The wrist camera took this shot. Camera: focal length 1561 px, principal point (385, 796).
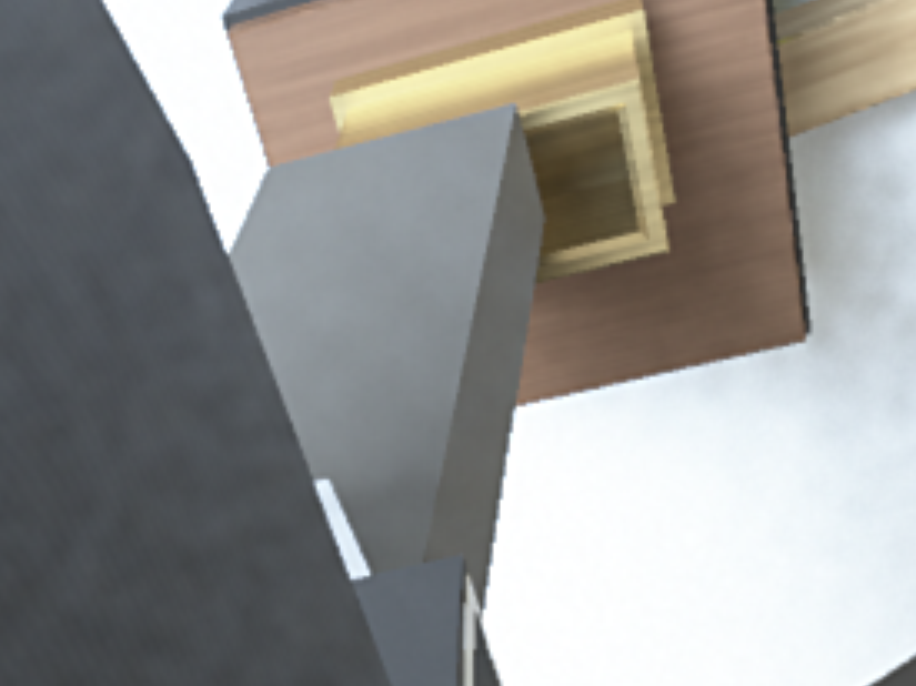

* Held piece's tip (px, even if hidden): (406, 188)
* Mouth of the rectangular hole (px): (501, 208)
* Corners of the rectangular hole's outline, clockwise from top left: (361, 182), (618, 113), (640, 234), (393, 295)
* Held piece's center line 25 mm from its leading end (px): (377, 286)
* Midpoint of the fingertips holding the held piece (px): (273, 627)
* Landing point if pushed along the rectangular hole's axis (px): (407, 182)
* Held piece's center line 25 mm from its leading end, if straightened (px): (392, 262)

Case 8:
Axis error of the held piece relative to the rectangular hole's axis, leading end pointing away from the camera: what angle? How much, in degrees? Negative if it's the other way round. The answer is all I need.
-7

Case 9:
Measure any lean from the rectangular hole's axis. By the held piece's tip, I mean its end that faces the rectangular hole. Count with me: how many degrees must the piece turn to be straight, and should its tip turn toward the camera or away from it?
7 degrees, away from the camera.

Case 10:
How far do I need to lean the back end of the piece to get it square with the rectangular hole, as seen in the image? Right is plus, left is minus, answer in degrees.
3°

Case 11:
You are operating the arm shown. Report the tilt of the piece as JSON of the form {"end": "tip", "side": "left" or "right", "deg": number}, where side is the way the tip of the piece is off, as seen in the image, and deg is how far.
{"end": "tip", "side": "right", "deg": 3}

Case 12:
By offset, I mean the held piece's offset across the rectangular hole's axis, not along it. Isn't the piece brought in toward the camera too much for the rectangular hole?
Yes

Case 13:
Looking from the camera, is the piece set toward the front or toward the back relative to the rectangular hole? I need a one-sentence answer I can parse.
It is set toward the front.

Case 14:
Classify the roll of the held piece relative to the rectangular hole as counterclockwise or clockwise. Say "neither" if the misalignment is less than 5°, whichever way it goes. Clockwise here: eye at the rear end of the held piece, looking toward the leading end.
neither

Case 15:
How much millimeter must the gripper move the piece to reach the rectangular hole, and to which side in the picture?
11.9 mm to the right

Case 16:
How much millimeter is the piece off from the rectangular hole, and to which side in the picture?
11.9 mm to the left
